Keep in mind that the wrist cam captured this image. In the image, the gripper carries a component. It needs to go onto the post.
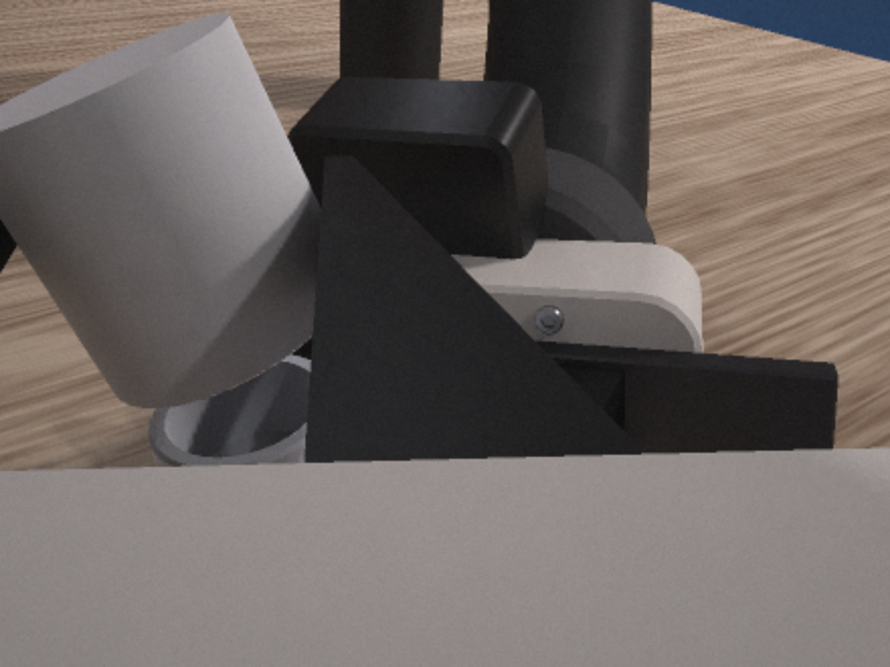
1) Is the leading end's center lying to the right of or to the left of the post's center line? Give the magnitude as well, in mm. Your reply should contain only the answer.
right, 0.8 mm
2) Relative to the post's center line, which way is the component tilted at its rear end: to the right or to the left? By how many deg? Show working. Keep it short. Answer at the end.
Leading end at (233, 322)
20 mm back along its center line: (128, 133)
If it were straight, that would be at (186, 118)
The difference has a component of 60.5 px to the left
At about 12.34 px/mm, that's 60.5 / 12.34 = 4.9 mm
Its rear end leans asin(4.9 / 20) = 14° that way, so its leading end points to the right
Answer: left, 14 degrees
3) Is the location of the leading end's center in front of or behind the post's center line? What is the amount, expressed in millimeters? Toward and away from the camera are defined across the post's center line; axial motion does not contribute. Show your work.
Leading end at (233, 322), post at (243, 404)
Gap along the axis ≈ 7.5 mm
Pushed straight on, it lands at (248, 388)
Its miss has a component of 14.4 px away from the viewer
Scale that way ≈ 5.89 px/mm
Offset = 14.4 / 5.89 = 2.4 mm
Answer: behind, 2.4 mm
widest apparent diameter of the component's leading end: 265 px
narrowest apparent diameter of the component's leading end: 106 px
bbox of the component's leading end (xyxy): [113, 251, 350, 411]
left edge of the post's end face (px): (146, 431)
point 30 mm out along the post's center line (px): (171, 98)
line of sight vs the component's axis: 66 degrees
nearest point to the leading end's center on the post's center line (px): (227, 337)
